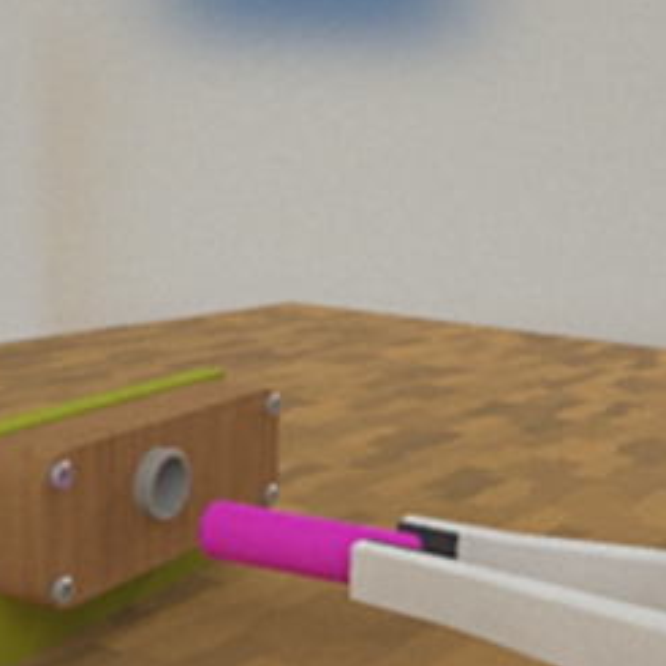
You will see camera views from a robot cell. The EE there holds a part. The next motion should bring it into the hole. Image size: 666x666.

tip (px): [209, 528]
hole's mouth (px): [170, 485]
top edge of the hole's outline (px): [176, 456]
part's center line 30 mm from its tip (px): [317, 548]
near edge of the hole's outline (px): [154, 481]
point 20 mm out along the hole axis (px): [236, 498]
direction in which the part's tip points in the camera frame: [-0.91, -0.11, 0.40]
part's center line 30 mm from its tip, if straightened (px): [313, 550]
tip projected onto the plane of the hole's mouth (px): [168, 519]

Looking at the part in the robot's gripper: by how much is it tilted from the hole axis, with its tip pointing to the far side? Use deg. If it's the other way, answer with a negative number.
-3.9

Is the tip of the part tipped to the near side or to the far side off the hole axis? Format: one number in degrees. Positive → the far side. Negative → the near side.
-3.9

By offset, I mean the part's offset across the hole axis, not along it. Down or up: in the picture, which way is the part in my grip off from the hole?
down

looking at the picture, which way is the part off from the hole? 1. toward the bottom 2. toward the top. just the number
1

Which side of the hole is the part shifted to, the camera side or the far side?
The far side, 2.5 mm.

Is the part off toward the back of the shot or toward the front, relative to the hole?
Toward the back
